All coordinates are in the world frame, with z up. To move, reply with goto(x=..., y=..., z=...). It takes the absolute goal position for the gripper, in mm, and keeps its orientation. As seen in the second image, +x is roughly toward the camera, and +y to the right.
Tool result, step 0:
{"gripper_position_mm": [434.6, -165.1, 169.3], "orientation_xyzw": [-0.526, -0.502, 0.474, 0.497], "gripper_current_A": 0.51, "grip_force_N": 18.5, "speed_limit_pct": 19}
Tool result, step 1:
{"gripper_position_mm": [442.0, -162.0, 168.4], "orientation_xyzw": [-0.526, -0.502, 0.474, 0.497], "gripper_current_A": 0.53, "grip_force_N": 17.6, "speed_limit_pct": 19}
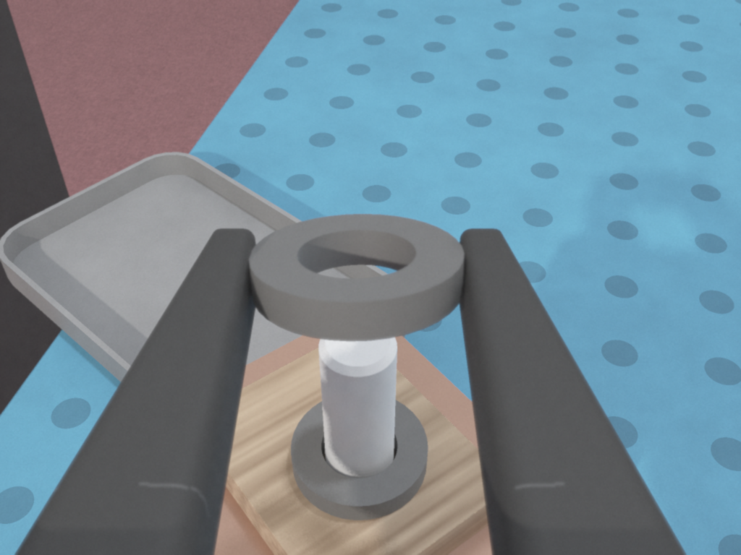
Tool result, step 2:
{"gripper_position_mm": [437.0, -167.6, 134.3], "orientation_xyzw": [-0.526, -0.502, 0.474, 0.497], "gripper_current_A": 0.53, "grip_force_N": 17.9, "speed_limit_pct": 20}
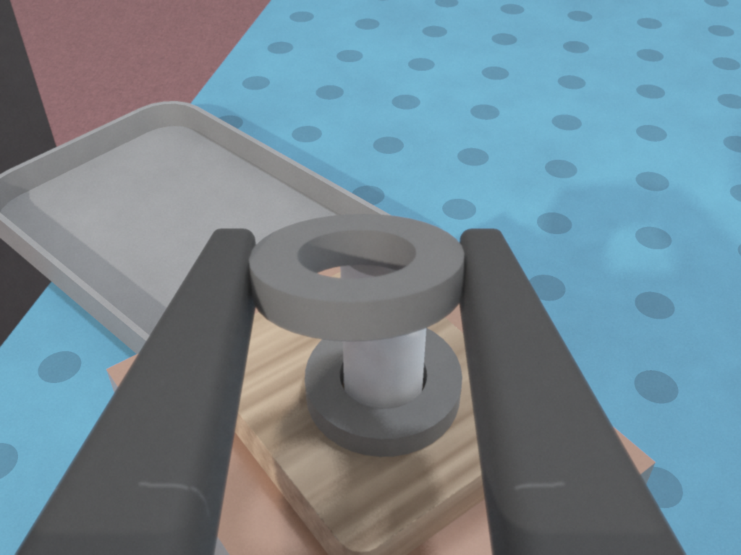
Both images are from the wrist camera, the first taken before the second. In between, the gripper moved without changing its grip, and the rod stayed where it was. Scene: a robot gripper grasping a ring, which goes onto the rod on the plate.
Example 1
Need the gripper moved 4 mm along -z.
goto(x=437.0, y=-167.6, z=130.3)
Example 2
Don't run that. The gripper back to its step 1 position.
goto(x=442.0, y=-162.0, z=168.4)
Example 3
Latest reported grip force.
17.9 N
